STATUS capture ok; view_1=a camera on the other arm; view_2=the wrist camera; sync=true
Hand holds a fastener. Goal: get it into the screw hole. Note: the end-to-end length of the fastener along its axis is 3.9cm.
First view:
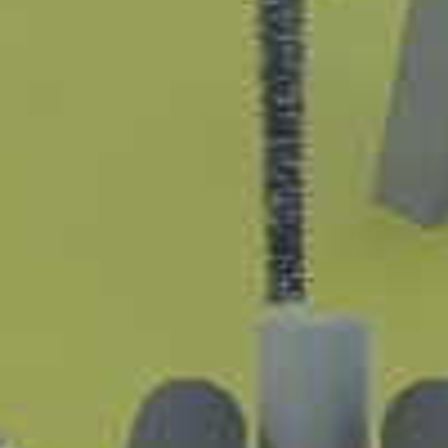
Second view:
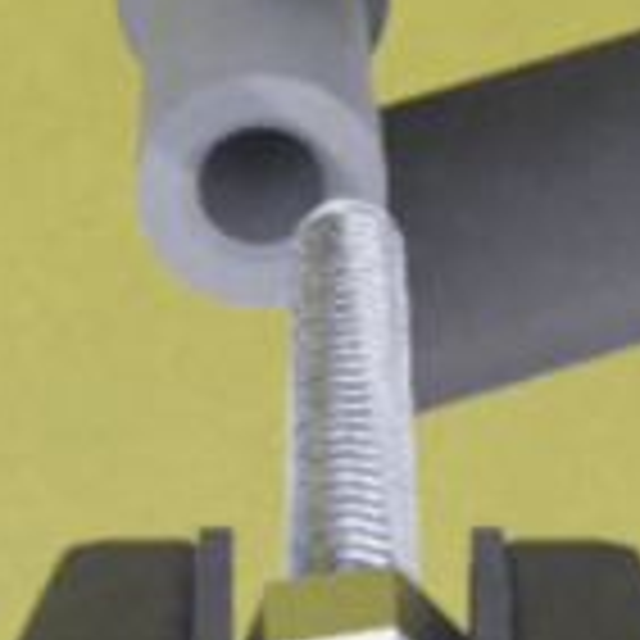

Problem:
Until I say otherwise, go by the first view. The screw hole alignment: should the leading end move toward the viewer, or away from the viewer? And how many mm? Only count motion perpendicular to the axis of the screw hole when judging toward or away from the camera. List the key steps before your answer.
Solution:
The first view: leading end at (285, 307), screw hole at (313, 320)
The second view: leading end at (348, 246), screw hole at (261, 192)
Let g be the gap along the axis, d the offset away from the first view's camera, and s the offset to the right in the first view
s ≈ -2.7 mm
In the first view it looks 1.2 mm out along the axis: 0.99 g + 0.1 d = 1.2
In the second view it looks 3.8 mm across the axis (right is positive): -0.98 d - 0.18 s = 3.8
Solving: g = 1.6 mm, d = -3.4 mm
So: 3.4 mm away
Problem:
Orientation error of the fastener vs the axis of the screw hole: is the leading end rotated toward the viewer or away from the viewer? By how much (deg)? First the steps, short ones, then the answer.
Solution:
If it were straight, the fastener would be seen about 85° from end-on
It's seen about 87° from end-on
Its tail end leans 87 - 85 = 2° away from the viewer, so its leading end points toward the viewer
So: 2 deg toward
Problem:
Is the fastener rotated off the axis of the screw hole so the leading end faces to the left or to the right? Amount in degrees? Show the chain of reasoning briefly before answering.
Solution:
Leading end at (285, 307)
20 mm back along its center line: (281, 92)
If it were straight, that would be at (284, 91)
The difference has a component of 2.8 px to the left
At about 10.76 px/mm, that's 2.8 / 10.76 = 0.3 mm
Its tail end leans asin(0.3 / 20) = 1° that way, so its leading end points to the right
So: 1 deg right
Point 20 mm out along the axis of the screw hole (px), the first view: (313, 111)
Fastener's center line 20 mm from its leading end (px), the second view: (349, 469)
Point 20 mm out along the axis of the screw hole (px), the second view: (269, 397)
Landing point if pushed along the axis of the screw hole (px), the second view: (346, 231)
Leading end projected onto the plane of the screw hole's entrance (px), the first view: (285, 324)
